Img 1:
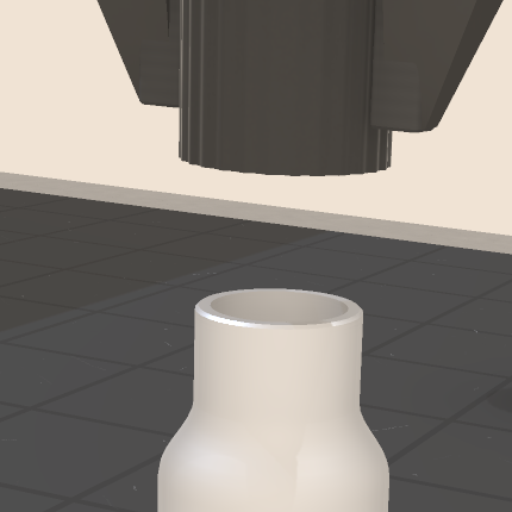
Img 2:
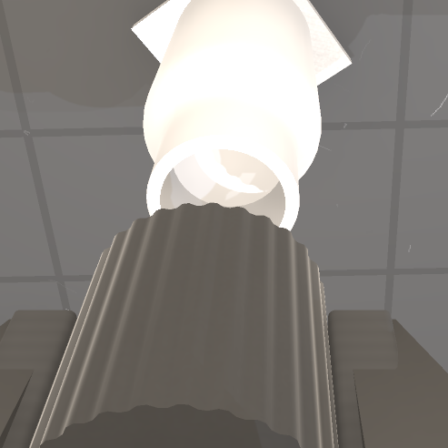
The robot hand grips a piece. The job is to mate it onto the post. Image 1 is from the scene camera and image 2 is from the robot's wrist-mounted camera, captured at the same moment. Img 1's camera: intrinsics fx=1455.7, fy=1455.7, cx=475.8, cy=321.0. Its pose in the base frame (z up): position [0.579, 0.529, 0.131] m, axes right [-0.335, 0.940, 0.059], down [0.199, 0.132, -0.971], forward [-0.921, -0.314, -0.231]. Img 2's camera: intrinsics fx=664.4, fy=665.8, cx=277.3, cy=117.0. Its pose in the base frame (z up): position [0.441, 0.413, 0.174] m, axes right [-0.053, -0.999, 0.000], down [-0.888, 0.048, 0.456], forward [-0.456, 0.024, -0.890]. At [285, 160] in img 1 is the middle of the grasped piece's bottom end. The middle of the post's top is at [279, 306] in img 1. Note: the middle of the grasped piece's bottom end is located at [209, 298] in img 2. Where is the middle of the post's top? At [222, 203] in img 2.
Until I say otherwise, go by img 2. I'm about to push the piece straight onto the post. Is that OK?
Yes. It's lined up and straight, so push it straight on.
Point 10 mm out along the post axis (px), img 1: [281, 244]
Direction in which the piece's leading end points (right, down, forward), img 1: [-0.06, 0.97, 0.24]
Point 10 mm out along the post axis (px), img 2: [218, 239]
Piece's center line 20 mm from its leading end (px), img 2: [193, 419]
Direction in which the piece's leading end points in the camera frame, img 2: [0.00, -0.45, 0.89]
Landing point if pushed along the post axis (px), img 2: [221, 204]
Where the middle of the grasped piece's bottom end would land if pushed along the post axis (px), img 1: [281, 306]
